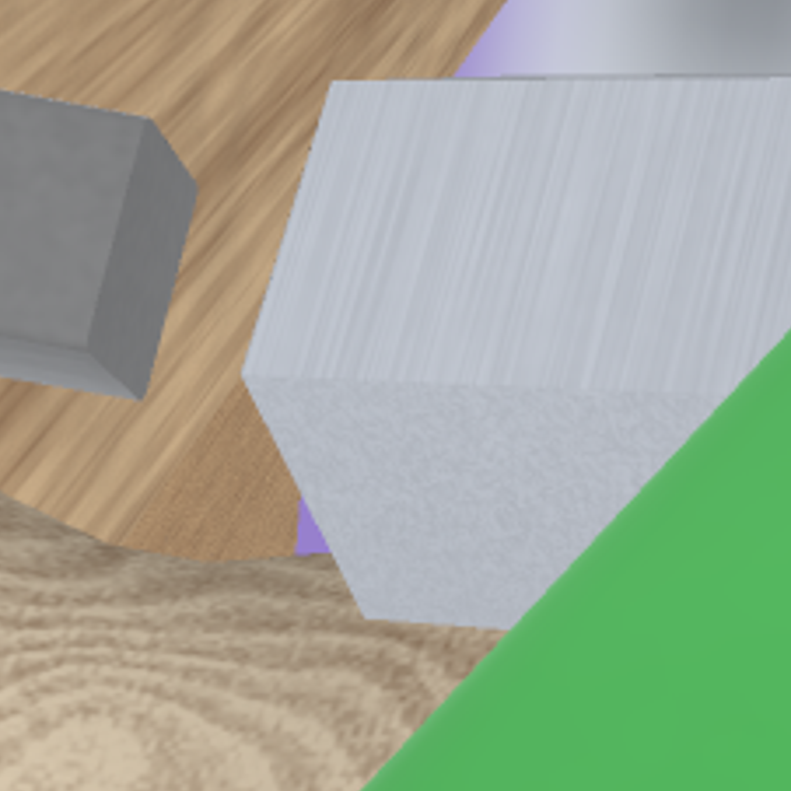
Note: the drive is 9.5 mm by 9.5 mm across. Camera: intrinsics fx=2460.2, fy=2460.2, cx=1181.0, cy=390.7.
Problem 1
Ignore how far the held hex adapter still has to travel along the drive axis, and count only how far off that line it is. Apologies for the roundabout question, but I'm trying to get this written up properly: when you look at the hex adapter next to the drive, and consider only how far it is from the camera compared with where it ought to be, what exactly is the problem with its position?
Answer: It's too close to the camera

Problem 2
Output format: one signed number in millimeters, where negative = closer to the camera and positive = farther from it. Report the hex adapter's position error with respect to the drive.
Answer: -1

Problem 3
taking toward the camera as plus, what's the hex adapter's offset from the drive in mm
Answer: +1 mm

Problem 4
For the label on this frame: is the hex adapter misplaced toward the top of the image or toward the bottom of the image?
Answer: Bottom

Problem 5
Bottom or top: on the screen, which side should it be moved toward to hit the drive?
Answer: top

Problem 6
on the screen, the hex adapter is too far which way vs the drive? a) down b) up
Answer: a

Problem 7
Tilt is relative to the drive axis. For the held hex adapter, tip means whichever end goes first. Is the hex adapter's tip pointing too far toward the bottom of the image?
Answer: Yes

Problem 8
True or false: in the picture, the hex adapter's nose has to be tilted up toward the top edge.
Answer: True

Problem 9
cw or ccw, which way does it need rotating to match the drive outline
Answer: ccw

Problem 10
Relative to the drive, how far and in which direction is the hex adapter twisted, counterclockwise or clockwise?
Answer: It's twisted 6° clockwise.

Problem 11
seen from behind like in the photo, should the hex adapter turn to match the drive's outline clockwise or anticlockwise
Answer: anticlockwise

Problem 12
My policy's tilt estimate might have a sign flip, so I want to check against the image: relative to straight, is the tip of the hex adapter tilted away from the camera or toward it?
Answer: The tip is tilted away from the camera.
